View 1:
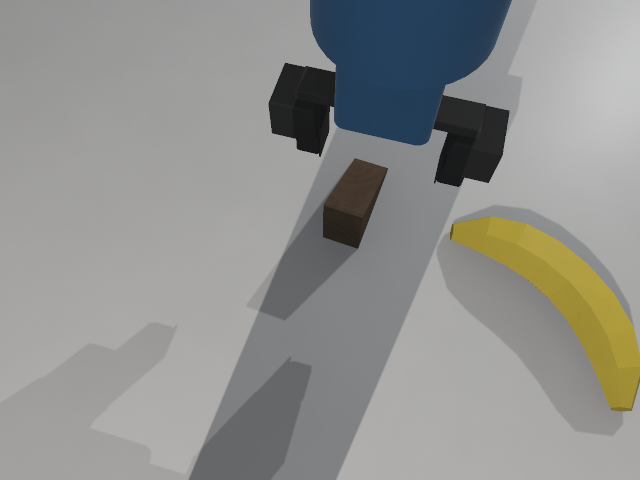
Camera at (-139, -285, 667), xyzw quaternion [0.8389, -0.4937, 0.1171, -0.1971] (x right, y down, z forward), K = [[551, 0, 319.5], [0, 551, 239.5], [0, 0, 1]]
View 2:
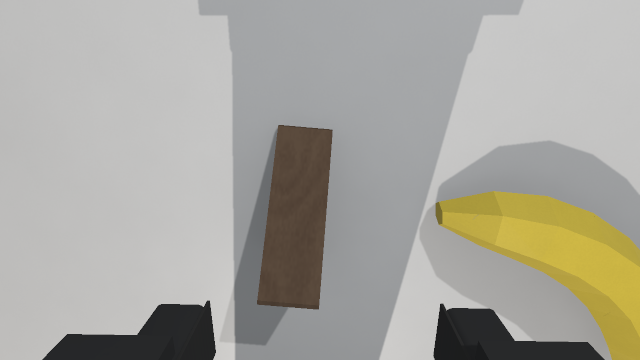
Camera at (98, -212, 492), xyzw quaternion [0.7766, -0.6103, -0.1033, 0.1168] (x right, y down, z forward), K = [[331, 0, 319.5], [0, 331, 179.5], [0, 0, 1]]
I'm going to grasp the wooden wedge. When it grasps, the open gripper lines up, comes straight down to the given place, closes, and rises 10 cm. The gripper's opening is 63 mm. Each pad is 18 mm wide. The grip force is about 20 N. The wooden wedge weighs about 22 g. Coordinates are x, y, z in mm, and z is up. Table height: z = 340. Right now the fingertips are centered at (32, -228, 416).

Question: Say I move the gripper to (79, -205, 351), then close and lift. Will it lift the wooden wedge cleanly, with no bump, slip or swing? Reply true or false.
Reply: false

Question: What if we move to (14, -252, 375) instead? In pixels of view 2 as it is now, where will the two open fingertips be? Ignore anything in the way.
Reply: (295, 300) and (445, 302)

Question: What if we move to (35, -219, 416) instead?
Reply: (179, 311) and (406, 314)
